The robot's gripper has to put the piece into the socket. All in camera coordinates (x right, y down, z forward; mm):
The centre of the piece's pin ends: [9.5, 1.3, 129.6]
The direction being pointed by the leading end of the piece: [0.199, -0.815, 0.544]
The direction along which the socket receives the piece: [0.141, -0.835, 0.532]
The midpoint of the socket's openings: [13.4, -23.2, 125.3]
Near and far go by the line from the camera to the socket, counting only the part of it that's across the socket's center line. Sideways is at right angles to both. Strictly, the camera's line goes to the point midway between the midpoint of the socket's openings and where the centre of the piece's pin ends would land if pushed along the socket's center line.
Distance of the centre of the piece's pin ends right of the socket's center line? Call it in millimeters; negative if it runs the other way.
-1
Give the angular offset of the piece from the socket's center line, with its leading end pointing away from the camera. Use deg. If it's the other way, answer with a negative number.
1.2
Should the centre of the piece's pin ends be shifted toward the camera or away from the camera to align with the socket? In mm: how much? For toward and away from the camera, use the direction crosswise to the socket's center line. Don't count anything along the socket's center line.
toward, 17 mm
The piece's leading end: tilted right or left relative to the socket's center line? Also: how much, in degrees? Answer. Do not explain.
right, 3.4°
